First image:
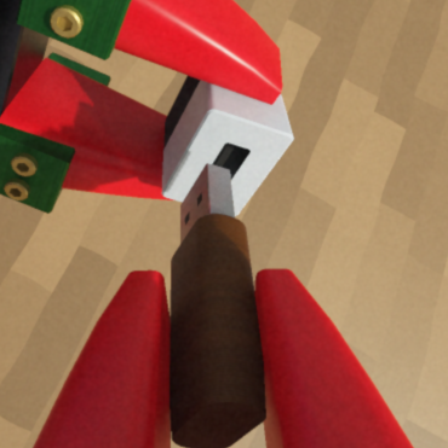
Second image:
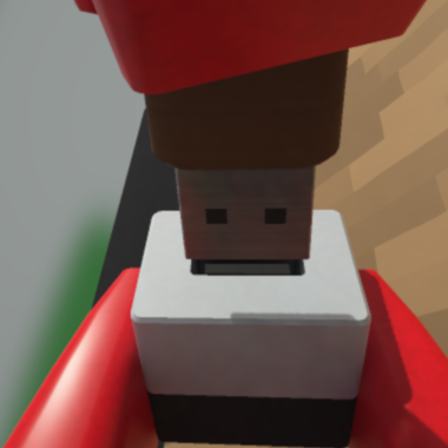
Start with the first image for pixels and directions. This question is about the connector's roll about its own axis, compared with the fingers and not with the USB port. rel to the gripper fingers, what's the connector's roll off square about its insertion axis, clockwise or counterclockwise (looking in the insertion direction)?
clockwise

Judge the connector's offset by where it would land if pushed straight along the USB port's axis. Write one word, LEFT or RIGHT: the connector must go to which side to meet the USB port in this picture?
RIGHT

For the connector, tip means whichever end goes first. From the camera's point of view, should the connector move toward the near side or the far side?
Toward the far side.

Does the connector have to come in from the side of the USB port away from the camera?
No
